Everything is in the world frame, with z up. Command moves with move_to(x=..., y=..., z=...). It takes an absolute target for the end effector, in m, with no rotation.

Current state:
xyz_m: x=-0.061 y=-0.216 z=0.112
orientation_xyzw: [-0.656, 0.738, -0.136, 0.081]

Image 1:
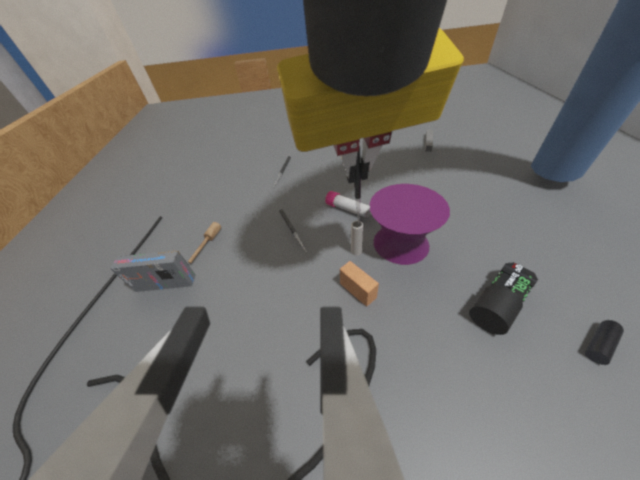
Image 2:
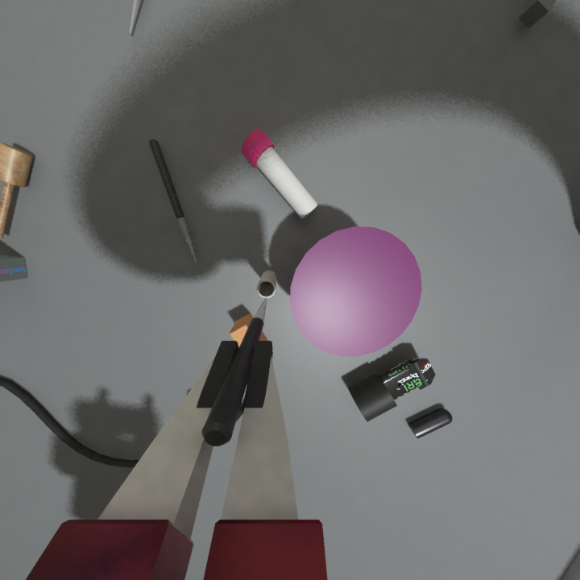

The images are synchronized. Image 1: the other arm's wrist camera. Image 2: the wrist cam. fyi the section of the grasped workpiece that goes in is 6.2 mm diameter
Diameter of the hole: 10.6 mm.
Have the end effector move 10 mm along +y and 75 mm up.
move_to(x=-0.061, y=-0.206, z=0.187)
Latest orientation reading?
[-0.656, 0.738, -0.136, 0.081]
